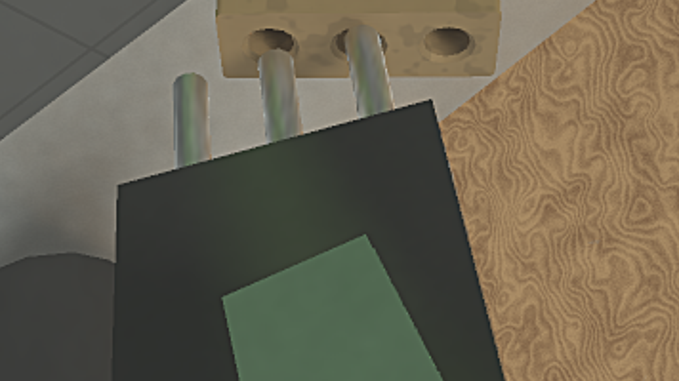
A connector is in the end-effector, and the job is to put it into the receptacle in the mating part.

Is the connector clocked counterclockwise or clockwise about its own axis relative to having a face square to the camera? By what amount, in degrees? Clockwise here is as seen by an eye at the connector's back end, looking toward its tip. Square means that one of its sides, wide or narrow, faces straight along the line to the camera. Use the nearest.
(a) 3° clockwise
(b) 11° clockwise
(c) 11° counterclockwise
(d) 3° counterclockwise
c
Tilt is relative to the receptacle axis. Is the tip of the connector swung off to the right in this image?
No.
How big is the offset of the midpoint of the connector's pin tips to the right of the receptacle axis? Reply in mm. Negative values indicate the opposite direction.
-4.7
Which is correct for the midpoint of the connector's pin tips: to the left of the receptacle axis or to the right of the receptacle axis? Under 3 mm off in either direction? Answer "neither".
Left
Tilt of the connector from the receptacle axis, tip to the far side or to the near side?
Far side
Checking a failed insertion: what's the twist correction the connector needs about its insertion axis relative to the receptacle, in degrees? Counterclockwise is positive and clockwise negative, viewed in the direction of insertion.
-13°
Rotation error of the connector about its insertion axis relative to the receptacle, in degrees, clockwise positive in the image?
-13
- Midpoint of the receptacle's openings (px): (358, 46)
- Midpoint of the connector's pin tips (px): (275, 63)
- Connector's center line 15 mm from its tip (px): (296, 236)
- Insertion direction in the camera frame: [-0.01, -0.83, 0.56]
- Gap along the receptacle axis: 1.3 mm
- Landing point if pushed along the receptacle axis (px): (276, 45)
